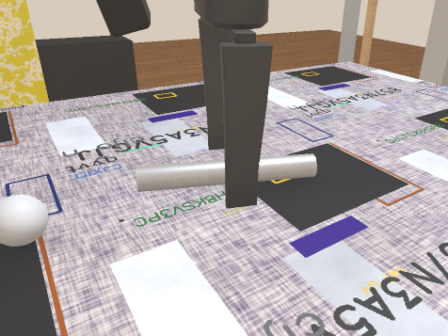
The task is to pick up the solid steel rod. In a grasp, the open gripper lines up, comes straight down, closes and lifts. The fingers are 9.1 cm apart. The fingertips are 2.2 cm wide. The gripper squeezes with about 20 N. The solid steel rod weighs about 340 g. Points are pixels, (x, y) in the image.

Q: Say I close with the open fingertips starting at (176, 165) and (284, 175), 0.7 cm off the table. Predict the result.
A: A finger hits the solid steel rod on the way in.
